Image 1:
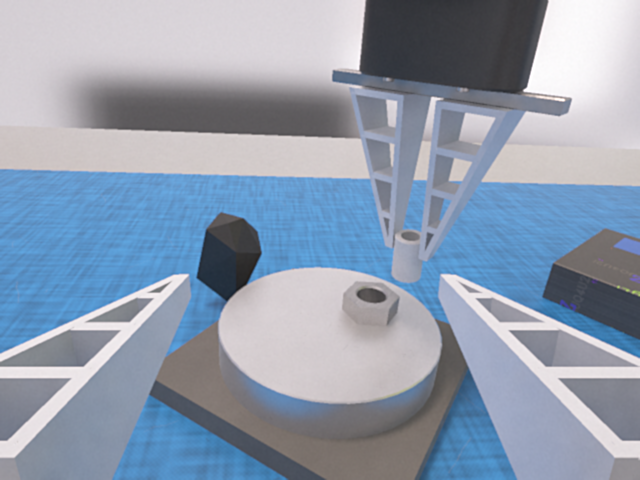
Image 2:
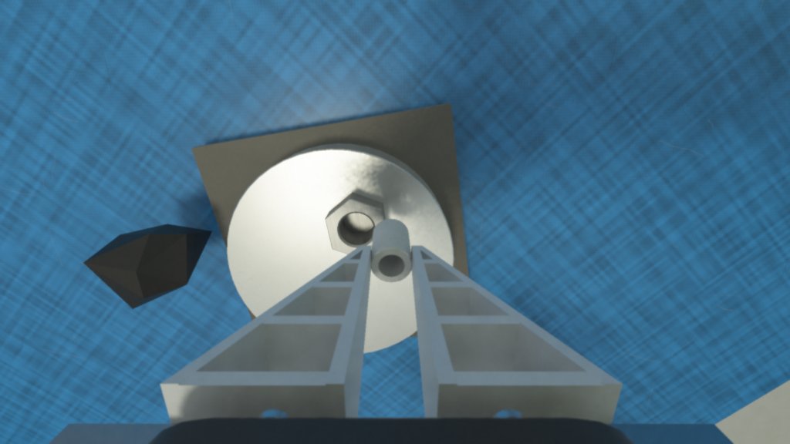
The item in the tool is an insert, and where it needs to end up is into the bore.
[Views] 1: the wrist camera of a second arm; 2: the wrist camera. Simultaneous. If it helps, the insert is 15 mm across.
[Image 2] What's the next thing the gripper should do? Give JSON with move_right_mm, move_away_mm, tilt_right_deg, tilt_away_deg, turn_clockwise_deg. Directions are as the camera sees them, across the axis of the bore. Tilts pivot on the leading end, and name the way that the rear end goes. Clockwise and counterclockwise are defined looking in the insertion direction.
{"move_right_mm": -15.2, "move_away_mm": 6.9, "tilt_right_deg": -2, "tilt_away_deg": -7, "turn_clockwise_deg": 0}
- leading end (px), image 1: (406, 274)
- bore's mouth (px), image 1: (371, 294)
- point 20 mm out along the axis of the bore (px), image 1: (376, 262)
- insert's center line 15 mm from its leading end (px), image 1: (408, 249)
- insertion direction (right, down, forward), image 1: [-0.06, 0.90, 0.42]
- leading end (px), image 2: (390, 234)
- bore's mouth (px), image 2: (356, 230)
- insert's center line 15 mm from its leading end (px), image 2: (391, 253)
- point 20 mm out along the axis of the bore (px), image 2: (351, 247)
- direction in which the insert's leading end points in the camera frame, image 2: [-0.01, -0.44, 0.90]
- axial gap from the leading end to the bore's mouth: 17 mm
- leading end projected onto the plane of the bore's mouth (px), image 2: (390, 220)
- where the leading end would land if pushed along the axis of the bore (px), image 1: (401, 302)

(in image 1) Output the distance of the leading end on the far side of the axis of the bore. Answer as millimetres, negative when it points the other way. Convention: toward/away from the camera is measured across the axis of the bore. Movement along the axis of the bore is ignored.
-3

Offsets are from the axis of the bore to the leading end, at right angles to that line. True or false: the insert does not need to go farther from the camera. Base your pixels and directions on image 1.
False

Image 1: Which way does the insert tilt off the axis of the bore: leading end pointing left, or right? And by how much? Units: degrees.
2° right
